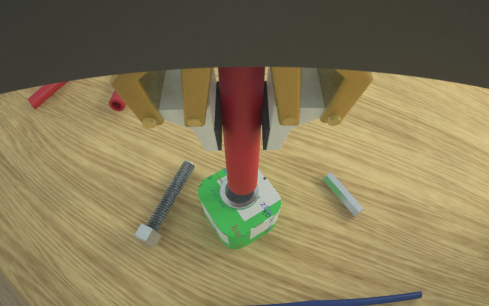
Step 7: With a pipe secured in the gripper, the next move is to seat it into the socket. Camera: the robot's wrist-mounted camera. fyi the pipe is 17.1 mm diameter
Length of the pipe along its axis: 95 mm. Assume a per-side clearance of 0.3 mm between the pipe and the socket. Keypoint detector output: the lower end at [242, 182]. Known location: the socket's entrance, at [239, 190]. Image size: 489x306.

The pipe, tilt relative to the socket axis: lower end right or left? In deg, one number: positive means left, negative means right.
0
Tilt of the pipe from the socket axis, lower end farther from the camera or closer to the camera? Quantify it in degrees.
closer, 2 degrees
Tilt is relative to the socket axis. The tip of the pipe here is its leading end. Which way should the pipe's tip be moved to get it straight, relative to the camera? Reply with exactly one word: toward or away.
away
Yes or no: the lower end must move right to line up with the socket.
no
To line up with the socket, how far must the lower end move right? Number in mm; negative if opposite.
-2
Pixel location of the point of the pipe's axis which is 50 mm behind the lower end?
[241, 120]
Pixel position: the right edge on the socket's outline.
[254, 189]
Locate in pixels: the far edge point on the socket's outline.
[239, 177]
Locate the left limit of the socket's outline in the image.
[224, 190]
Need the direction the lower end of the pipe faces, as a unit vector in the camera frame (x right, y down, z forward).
[0.00, 0.62, 0.79]
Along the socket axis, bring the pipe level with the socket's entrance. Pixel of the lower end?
[242, 189]
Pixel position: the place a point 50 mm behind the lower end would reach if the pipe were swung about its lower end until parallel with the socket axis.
[241, 123]
